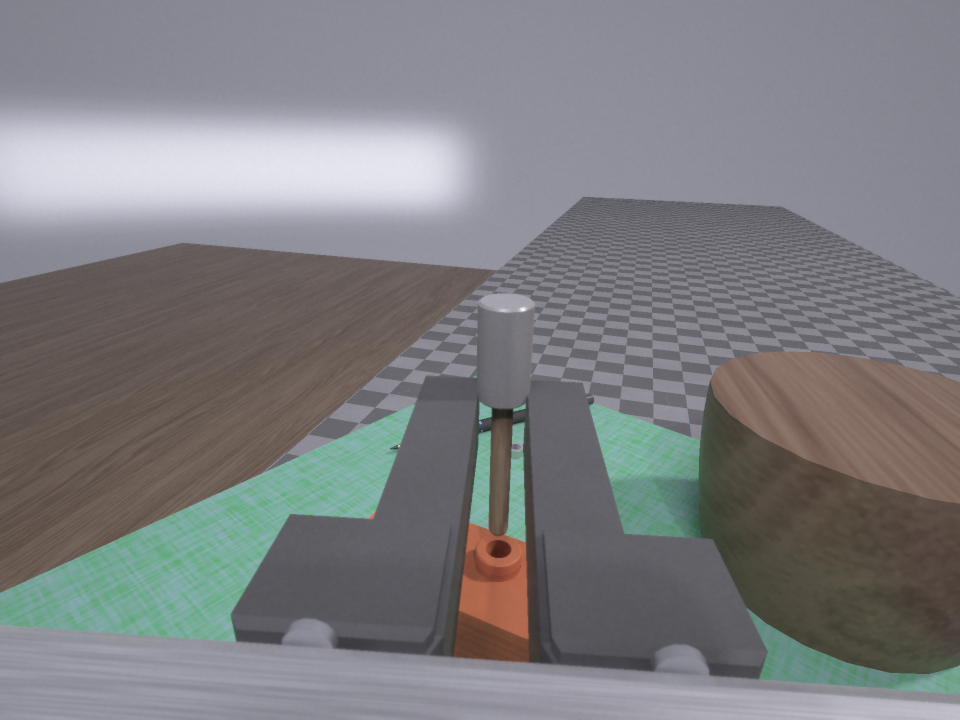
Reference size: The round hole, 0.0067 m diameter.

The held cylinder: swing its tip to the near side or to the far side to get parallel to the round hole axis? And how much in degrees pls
Near side, 1 degree

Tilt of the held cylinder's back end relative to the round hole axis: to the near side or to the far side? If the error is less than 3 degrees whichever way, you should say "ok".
ok

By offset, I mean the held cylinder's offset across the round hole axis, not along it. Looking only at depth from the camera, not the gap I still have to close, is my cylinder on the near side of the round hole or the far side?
It's on the near side.

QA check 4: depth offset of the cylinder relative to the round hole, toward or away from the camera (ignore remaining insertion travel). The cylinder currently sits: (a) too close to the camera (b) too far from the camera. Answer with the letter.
a
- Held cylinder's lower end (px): [497, 533]
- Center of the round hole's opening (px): [498, 548]
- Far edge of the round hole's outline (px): [498, 539]
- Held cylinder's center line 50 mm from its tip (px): [504, 343]
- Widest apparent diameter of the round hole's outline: 26 px
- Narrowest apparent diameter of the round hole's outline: 18 px
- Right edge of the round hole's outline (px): [511, 549]
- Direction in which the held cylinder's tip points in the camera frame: [-0.01, 0.91, 0.40]
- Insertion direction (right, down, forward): [-0.02, 0.92, 0.39]
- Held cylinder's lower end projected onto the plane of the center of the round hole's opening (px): [496, 560]
